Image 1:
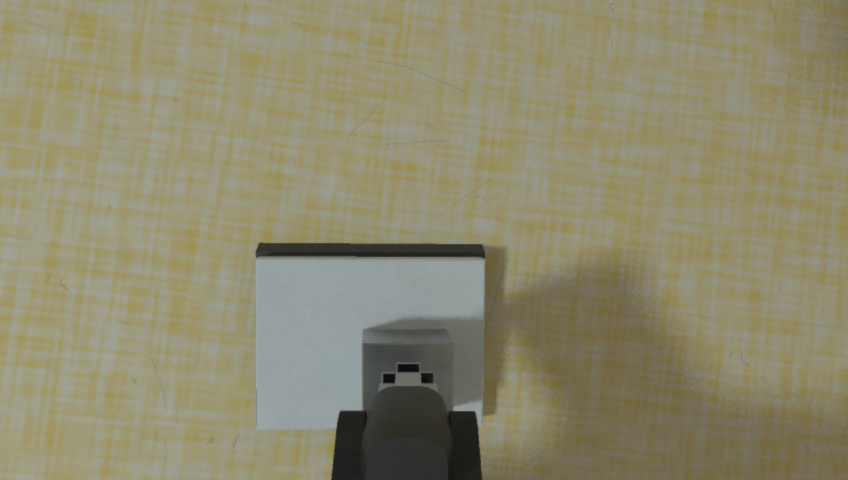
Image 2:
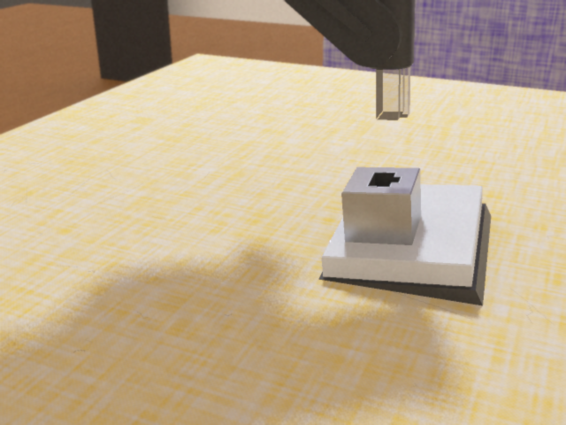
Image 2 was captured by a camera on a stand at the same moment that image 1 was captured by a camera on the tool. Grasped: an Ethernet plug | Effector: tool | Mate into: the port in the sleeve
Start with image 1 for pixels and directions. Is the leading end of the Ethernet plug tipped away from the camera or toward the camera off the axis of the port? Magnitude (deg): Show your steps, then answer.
If it were straight, the Ethernet plug would be seen about 17° from end-on
It's seen about 15° from end-on
Its back end leans 17 - 15 = 2° toward the camera, so its leading end points away from the camera
=> away, 2°
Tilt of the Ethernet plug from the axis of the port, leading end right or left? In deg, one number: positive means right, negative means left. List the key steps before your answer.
Leading end at x=408, y=399
30 mm back along its center line: x=407, y=449
If it were straight, that would be at x=419, y=454
The difference has a component of 10.9 px left
At about 6.32 px/mm, that's 10.9 / 6.32 = 1.7 mm
Its back end leans asin(1.7 / 30) = 3° that way, so its leading end points right
=> 3
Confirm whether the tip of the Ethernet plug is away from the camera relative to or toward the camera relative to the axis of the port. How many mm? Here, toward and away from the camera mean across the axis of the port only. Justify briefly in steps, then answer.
Image 1: leading end at x=408, y=399, port at x=408, y=387
Image 2: leading end at x=390, y=115, port at x=381, y=179
Let g be the gap along the axis, d the offset away from image 1's camera, and s the offset to the right in image 1
s ≈ -0.6 mm
In image 1 it looks 2.3 mm out along the axis: 0.28 g + 0.96 d + 0.01 s = 2.3
In image 2 it looks 19.0 mm out along the axis: 0.93 g - 0.01 d - 0.37 s = 19.0
Solving: g = 20.2 mm, d = -3.5 mm
=> toward, 3.5 mm
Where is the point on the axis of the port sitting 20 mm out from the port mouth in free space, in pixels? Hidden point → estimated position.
x=414, y=414
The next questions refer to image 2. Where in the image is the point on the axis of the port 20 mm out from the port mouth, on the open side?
x=379, y=117
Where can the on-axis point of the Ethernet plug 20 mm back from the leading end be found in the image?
x=390, y=48
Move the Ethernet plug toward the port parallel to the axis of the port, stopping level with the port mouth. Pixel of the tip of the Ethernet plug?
x=392, y=178
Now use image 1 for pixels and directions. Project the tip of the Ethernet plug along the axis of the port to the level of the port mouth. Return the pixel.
x=402, y=373
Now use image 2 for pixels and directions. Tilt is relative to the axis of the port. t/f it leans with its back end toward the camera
false
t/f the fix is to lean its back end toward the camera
true
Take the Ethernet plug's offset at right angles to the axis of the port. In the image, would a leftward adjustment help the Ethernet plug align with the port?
Yes
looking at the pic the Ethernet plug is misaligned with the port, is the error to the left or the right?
to the right
